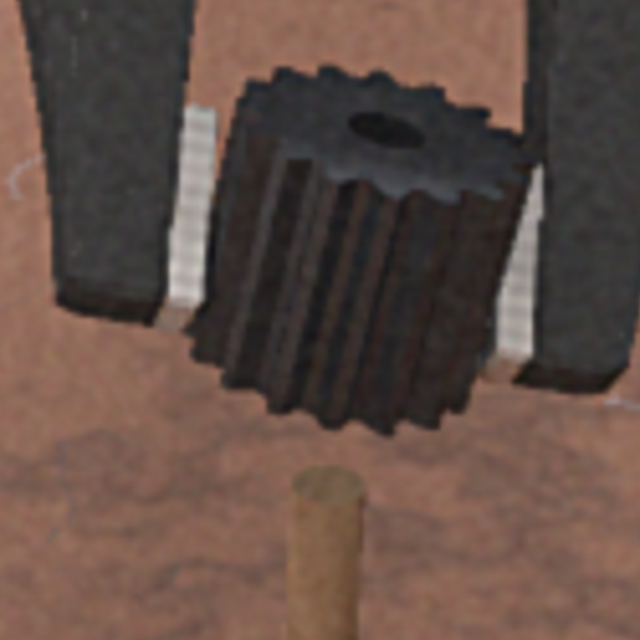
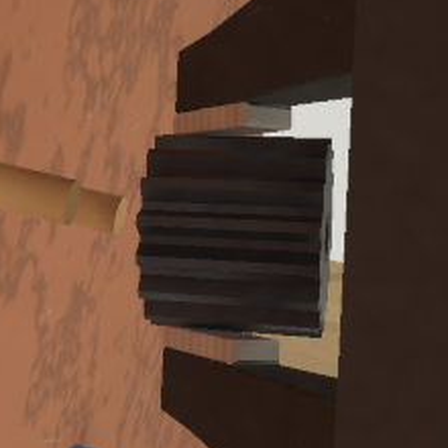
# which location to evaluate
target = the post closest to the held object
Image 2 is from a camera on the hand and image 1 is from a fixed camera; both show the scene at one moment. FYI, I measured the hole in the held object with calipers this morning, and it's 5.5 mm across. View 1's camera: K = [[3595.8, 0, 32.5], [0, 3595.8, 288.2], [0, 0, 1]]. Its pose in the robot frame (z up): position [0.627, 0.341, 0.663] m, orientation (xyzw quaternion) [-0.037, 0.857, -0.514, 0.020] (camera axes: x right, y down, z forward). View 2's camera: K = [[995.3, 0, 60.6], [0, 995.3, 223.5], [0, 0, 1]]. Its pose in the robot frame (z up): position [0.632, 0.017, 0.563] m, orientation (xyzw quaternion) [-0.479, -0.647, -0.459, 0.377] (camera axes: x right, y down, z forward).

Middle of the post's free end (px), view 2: [72, 203]
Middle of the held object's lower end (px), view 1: [327, 359]
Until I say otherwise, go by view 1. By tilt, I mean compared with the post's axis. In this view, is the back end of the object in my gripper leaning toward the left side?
No
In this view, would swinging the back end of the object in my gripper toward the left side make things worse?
No
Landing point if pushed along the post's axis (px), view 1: [321, 484]
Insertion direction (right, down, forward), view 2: [-0.93, -0.23, 0.30]
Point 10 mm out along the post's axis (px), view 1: [334, 360]
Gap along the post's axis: 10 mm
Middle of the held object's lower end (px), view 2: [158, 229]
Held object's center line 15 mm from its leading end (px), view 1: [377, 166]
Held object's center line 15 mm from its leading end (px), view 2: [299, 236]
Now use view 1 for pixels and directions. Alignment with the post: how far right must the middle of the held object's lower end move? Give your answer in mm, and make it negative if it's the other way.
1
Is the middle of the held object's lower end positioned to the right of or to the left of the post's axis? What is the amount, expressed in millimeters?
Left, 1 mm
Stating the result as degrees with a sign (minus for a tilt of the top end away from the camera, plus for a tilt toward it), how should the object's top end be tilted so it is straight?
+1.9°
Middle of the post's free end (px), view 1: [328, 484]
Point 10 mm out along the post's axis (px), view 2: [158, 224]
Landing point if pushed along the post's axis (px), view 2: [71, 208]
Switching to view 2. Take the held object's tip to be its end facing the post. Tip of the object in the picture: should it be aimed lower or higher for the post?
higher
